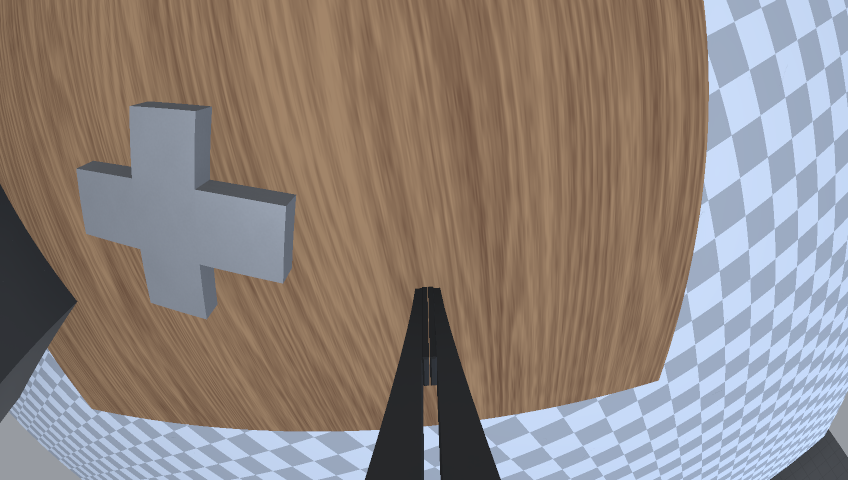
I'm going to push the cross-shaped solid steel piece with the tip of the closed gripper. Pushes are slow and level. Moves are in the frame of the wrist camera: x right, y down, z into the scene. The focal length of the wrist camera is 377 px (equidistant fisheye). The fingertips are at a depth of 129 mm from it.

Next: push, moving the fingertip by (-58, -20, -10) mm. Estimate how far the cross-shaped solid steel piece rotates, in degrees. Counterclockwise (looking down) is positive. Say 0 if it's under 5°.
0

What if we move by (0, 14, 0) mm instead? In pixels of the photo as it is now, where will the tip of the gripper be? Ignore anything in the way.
(427, 338)

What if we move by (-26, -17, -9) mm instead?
(348, 252)
